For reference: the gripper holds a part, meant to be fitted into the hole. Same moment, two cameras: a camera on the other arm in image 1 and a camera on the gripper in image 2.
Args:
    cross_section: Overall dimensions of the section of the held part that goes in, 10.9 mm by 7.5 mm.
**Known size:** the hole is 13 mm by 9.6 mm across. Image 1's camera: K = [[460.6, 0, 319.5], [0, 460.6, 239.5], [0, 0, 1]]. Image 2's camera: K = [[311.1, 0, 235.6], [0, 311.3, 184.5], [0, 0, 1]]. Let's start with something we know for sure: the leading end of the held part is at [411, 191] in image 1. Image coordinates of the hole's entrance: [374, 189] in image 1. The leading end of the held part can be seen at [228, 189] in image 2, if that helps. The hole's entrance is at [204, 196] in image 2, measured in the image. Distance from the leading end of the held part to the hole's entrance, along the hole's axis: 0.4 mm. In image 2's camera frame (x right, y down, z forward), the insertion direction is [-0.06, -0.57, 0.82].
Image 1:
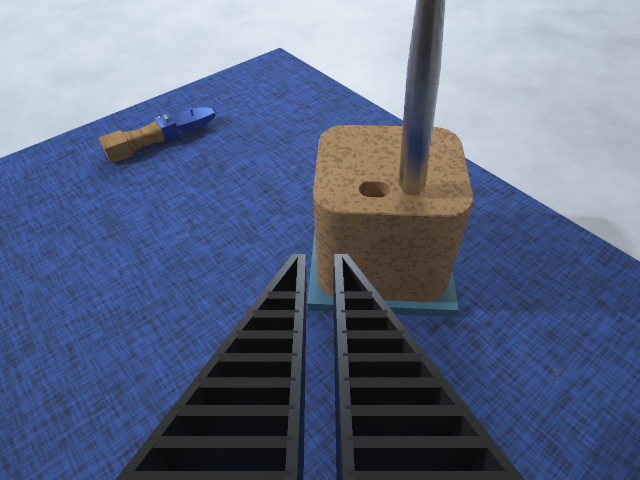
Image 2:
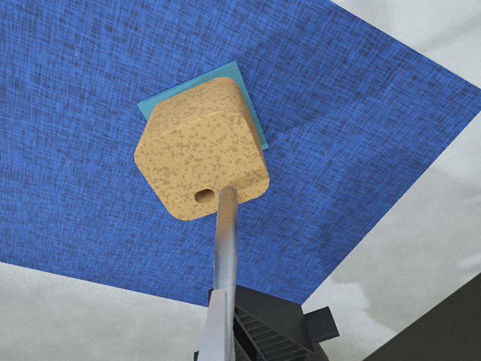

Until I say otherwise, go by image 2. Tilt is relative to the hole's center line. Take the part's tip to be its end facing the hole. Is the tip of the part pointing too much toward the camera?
No
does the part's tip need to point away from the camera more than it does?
no
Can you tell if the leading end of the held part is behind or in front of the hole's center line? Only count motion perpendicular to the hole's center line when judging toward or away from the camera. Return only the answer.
In front
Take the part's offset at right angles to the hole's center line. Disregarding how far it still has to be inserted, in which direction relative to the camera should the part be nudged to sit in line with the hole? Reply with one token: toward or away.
away
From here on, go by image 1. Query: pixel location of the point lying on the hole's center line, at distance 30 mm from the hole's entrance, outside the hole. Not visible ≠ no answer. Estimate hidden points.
[379, 127]
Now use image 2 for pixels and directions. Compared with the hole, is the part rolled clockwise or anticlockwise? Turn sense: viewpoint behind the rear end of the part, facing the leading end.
Clockwise
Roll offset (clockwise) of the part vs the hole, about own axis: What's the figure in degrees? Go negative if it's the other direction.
+12
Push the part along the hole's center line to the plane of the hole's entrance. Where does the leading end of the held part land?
[228, 189]
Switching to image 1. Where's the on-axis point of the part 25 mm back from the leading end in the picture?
[416, 138]
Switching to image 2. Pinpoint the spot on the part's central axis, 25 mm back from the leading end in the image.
[227, 216]
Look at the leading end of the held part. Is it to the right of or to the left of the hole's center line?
Right
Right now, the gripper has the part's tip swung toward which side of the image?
Right
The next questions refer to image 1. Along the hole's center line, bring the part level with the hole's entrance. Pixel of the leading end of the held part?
[411, 191]
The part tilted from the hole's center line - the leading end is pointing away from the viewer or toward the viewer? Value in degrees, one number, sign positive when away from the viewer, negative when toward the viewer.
-3
